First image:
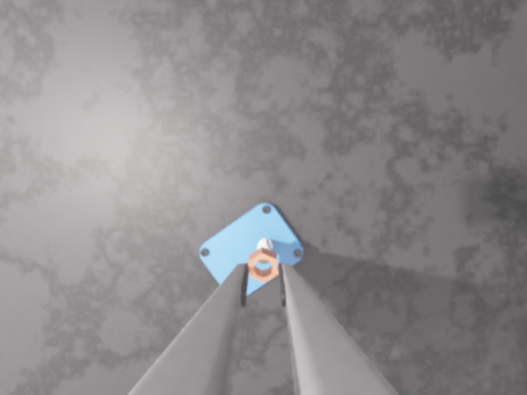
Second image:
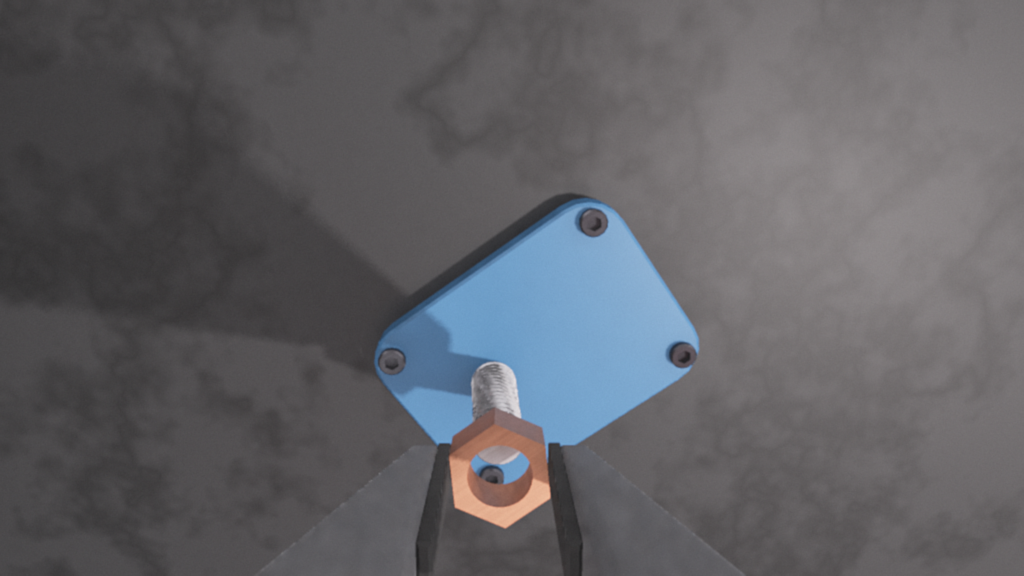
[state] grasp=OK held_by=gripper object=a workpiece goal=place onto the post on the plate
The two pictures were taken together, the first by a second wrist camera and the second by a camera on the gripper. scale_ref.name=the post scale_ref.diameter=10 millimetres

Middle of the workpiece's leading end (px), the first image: [263, 261]
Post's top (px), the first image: [263, 256]
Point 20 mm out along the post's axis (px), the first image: [262, 268]
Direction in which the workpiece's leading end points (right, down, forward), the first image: [0.00, -0.25, 0.97]
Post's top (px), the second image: [498, 443]
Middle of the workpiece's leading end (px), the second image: [500, 455]
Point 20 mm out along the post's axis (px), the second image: [503, 511]
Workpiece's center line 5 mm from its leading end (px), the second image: [500, 467]
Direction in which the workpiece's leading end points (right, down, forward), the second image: [-0.02, -0.16, 0.99]
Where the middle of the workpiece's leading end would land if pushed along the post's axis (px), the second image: [498, 439]
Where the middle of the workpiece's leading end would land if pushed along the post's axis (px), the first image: [263, 258]
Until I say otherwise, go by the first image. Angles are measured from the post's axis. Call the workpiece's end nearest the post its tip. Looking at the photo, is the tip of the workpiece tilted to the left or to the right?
To the left.
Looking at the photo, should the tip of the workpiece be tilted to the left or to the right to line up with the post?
To the right.
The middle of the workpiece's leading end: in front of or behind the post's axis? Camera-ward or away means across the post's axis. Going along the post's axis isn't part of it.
Behind
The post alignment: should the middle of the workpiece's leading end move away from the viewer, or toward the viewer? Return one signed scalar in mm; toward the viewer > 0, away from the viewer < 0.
+1
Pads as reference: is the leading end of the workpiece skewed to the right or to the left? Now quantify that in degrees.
0.0°
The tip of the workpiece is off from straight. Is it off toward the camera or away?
toward
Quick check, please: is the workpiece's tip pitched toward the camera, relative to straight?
Yes
